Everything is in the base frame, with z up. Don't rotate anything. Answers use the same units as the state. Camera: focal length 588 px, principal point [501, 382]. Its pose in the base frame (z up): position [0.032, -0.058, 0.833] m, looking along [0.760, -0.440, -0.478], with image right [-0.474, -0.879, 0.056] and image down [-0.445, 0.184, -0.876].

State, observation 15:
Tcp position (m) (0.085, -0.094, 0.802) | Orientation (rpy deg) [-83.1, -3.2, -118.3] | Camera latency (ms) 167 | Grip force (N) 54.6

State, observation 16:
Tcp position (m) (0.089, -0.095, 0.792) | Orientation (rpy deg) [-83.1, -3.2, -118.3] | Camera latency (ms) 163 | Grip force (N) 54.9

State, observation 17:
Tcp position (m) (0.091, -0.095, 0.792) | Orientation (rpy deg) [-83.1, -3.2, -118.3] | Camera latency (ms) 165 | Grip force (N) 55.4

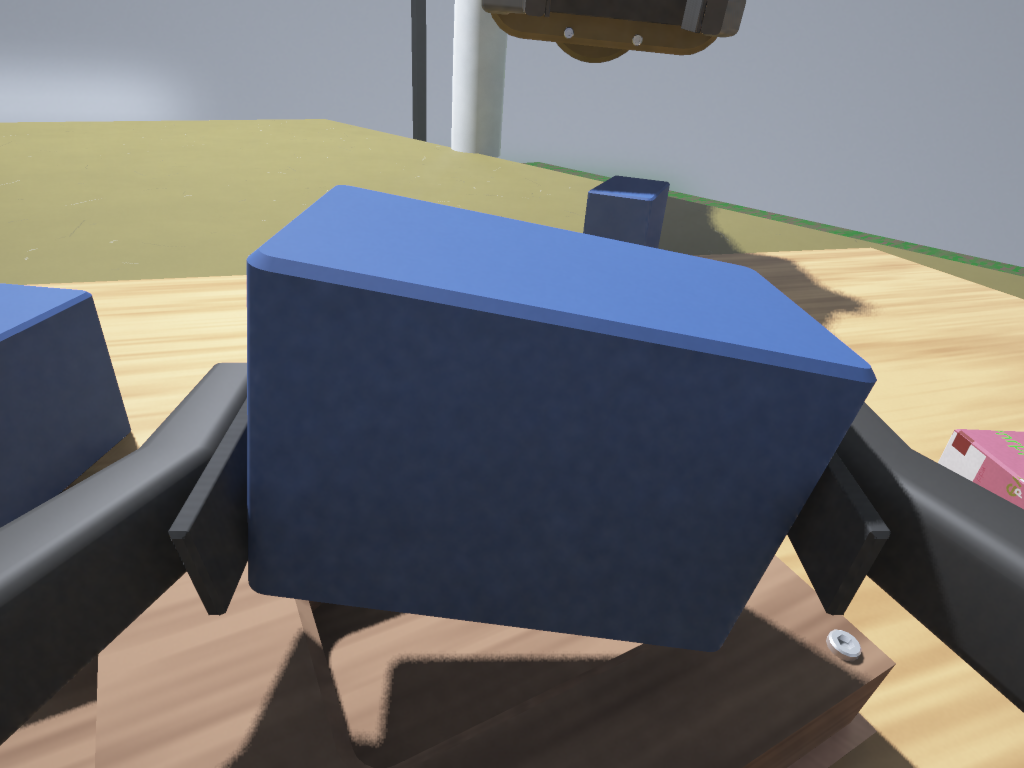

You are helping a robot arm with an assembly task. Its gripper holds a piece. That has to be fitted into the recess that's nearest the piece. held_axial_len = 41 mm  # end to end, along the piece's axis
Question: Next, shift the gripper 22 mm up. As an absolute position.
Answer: (0.091, -0.095, 0.814)

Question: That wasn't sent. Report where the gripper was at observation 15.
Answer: (0.085, -0.094, 0.802)
